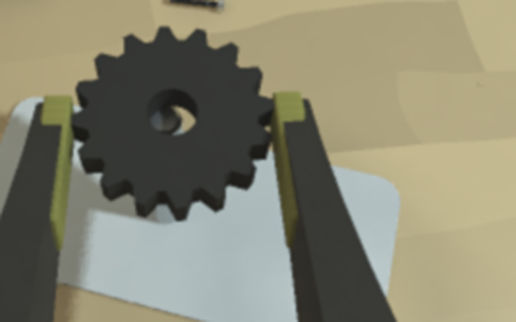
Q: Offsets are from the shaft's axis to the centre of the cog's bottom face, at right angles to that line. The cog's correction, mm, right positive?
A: -2 mm
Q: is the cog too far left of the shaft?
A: no
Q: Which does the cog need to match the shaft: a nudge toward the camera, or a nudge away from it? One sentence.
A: It needs a nudge away from the camera.
